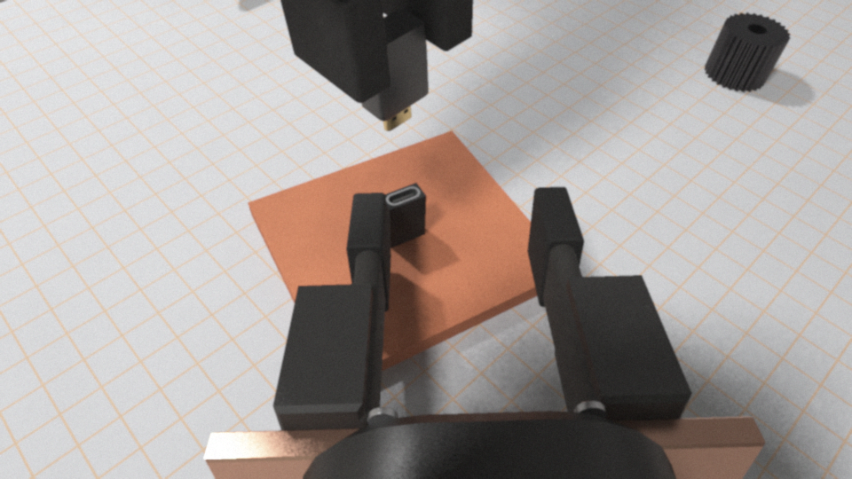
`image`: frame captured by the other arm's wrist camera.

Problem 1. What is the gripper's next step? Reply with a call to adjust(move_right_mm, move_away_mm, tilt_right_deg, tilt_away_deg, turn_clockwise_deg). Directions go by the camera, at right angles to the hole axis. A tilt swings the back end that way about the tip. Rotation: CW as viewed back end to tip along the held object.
adjust(1.1, 2.5, 4, 3, 14)
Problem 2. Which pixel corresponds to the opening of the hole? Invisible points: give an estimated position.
[403, 195]
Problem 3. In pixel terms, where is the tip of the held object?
[397, 122]
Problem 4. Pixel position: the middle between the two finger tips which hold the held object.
[383, 45]
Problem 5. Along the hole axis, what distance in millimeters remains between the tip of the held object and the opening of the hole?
29 mm
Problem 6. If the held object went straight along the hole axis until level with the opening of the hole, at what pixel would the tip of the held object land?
[399, 202]
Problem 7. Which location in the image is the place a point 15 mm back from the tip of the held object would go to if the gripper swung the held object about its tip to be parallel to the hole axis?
[397, 70]
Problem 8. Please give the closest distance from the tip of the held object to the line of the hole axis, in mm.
3
